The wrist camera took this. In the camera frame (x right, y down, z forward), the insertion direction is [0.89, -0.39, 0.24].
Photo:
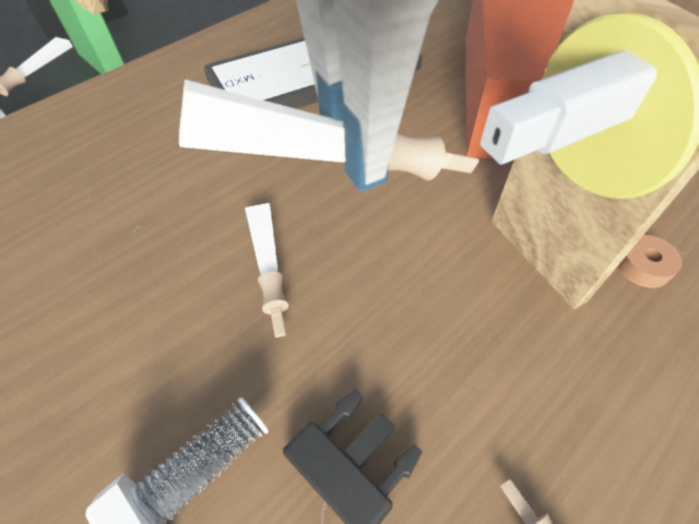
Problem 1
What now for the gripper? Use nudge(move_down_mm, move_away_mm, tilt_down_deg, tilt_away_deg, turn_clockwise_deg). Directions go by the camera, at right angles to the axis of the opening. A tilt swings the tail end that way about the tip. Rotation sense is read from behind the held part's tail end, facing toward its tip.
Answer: nudge(-4.8, -1.4, 25, 10, 0)
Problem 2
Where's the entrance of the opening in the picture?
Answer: [496, 136]
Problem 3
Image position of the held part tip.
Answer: [473, 165]
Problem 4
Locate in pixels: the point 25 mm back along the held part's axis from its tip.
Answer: [390, 150]
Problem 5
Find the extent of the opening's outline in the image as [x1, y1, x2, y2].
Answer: [492, 127, 500, 144]
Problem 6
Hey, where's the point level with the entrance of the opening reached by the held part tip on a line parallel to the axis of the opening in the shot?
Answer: [499, 155]
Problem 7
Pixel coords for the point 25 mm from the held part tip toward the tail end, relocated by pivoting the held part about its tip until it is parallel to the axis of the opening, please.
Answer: [390, 199]
